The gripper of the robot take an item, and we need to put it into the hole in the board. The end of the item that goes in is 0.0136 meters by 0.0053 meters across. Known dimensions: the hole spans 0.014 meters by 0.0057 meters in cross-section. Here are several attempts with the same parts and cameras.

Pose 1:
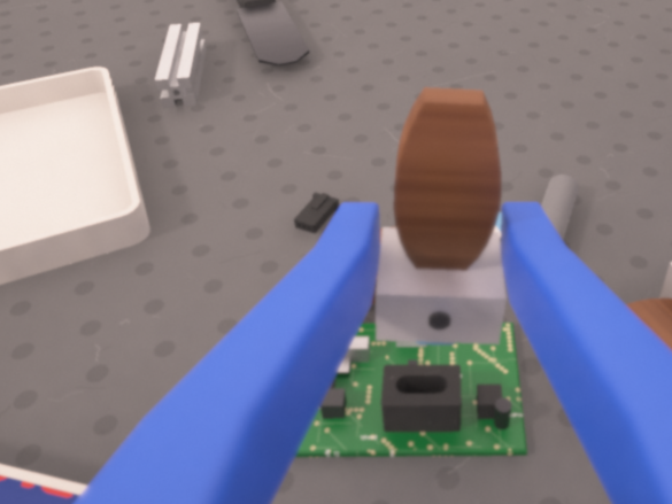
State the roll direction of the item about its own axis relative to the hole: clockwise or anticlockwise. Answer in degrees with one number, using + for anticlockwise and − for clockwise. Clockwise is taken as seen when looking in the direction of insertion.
0
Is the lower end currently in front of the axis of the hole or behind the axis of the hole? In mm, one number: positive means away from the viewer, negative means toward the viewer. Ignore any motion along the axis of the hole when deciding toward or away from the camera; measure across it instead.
1.3
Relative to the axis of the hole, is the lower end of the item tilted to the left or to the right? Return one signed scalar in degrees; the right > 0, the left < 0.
-3
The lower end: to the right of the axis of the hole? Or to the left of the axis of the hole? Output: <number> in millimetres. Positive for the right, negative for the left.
3.8

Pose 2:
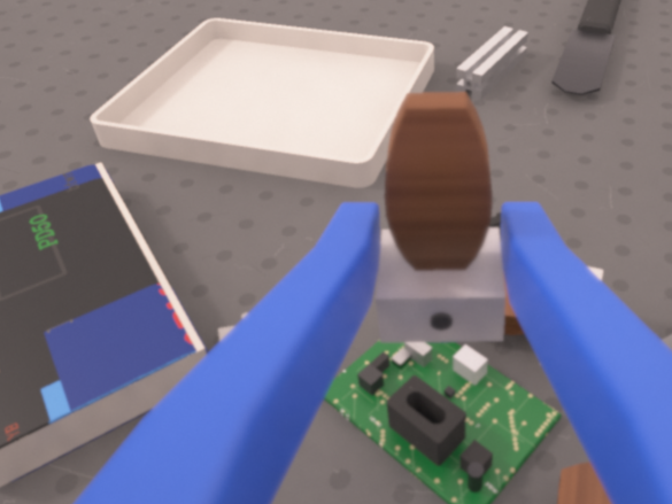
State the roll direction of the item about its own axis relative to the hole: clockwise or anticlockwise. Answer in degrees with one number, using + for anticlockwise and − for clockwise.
41
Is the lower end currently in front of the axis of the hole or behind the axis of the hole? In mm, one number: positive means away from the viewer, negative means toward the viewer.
-4.1
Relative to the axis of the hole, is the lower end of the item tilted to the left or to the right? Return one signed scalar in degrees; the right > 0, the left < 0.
1
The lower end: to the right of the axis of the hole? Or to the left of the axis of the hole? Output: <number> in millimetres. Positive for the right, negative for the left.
5.0

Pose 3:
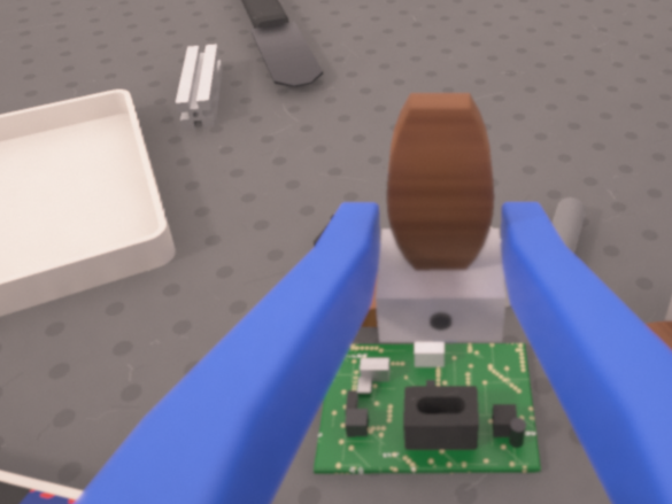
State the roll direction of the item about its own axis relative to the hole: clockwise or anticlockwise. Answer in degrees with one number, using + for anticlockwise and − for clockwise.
0
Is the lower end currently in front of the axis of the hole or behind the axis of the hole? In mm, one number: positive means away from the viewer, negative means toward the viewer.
0.0
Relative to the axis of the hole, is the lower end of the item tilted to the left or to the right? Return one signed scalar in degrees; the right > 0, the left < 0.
0
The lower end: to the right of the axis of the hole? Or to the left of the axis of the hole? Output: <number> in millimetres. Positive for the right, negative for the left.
0.0

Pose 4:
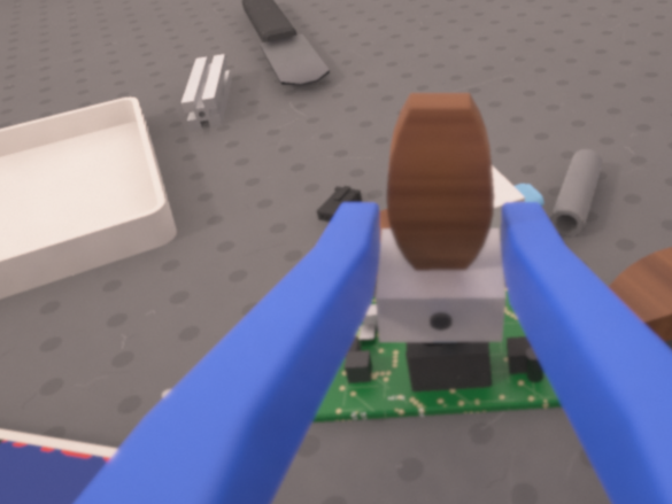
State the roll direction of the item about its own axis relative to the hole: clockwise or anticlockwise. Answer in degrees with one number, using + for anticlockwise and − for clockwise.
0
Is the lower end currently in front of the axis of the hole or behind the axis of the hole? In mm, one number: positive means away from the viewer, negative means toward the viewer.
-0.8
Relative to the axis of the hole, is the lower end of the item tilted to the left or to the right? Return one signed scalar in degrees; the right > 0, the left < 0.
-5
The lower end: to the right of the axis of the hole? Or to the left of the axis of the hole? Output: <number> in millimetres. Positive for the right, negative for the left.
-1.6

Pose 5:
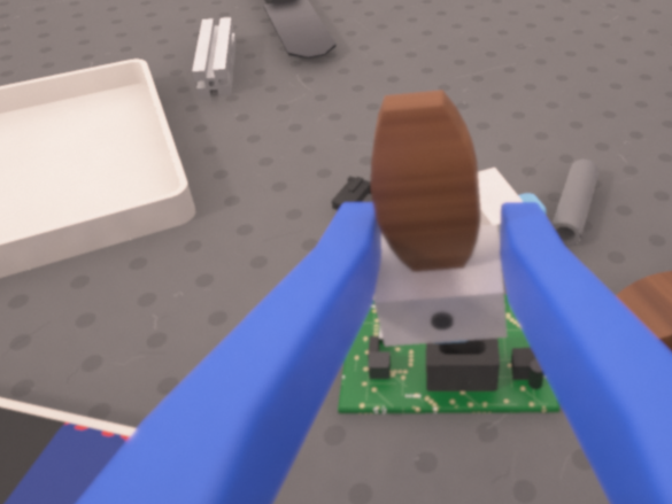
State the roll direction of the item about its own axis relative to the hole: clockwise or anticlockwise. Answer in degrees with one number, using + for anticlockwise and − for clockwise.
0
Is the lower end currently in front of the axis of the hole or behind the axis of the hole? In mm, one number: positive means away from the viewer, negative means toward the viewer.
-13.7
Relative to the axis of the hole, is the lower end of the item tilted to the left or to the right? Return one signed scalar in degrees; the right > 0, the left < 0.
6
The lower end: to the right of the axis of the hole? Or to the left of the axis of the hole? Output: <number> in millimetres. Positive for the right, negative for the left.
-3.4
